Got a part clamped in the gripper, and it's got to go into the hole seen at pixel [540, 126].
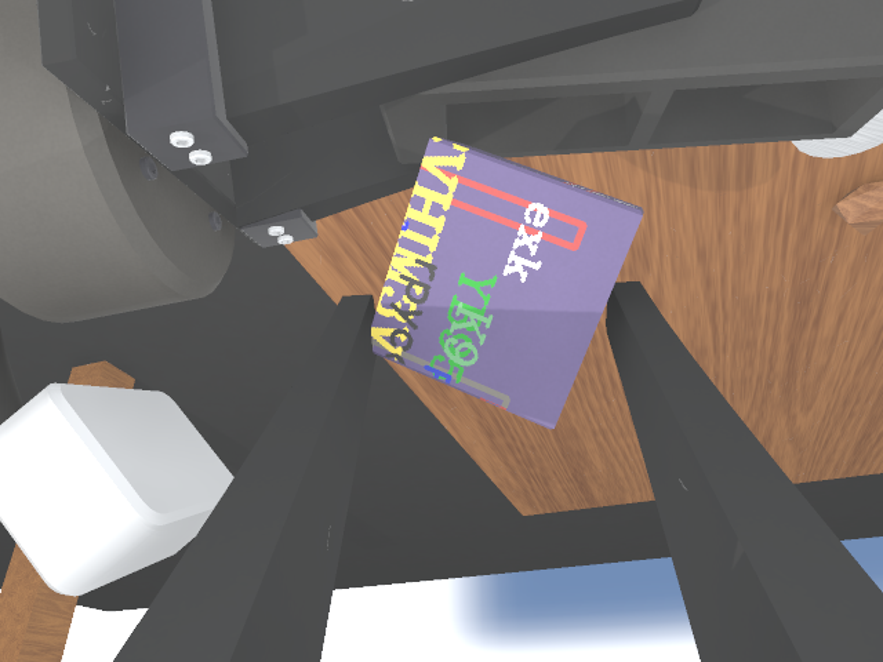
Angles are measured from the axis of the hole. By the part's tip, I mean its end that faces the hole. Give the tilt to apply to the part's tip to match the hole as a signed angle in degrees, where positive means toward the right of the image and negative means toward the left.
-24.3°
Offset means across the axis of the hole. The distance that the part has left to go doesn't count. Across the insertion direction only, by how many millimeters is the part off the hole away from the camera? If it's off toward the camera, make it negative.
-18.2 mm
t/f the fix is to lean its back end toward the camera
true
